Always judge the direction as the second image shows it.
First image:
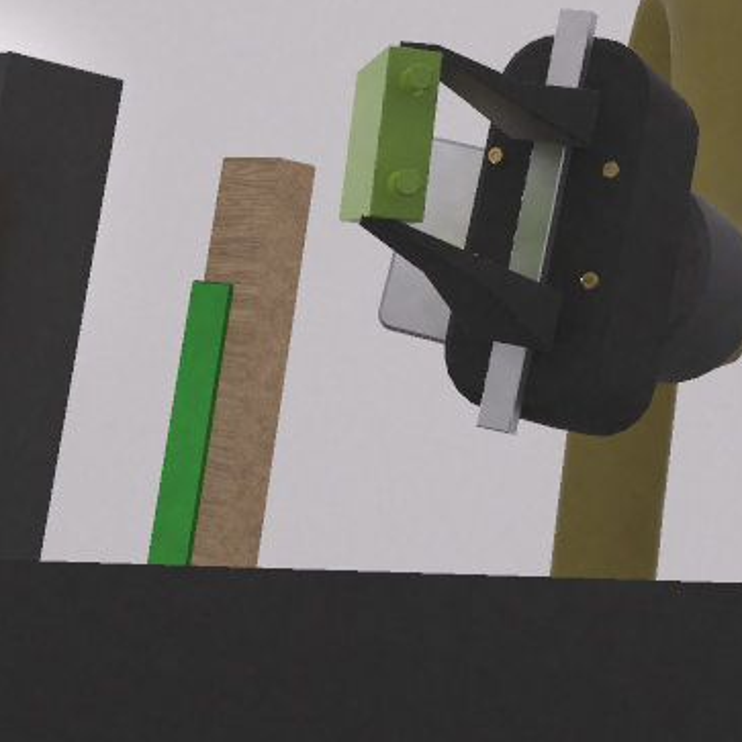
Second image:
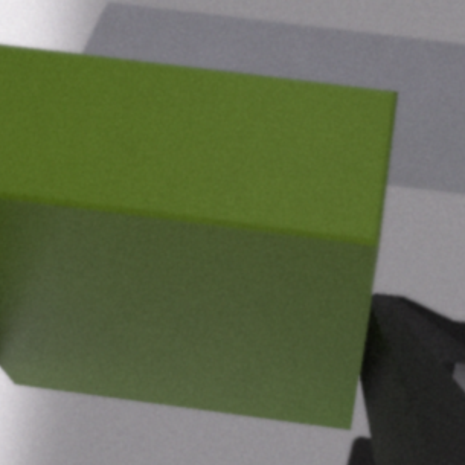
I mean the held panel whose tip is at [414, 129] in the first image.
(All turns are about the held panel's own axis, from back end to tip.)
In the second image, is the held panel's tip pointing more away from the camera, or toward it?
Away
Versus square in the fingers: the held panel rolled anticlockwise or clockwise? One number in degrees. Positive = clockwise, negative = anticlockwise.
6.4
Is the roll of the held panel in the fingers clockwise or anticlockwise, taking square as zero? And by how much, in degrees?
Clockwise, 6.4 degrees
